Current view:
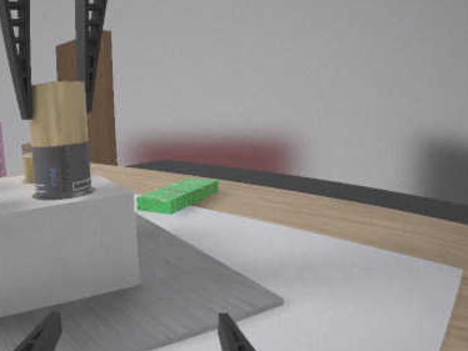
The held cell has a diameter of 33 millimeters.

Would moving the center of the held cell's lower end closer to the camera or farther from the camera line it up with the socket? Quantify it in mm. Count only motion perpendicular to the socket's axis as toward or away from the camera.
Hard to tell from this view: somewhere between 4 mm closer and 11 mm farther. I'd look again from closer, or from another side.
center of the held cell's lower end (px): [63, 188]
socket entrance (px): [64, 192]
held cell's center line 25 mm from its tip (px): [59, 146]
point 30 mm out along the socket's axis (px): [59, 141]
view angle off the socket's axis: 78°
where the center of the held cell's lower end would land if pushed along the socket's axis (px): [64, 192]
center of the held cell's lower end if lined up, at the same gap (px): [63, 188]
